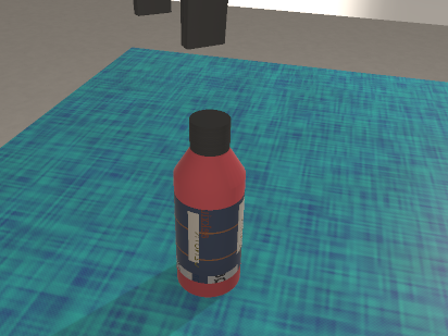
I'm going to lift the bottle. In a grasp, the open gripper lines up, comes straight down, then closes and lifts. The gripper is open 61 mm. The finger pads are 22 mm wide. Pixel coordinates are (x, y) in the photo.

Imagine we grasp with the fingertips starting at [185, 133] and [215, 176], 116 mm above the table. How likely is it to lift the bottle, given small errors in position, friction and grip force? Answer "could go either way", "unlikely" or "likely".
likely
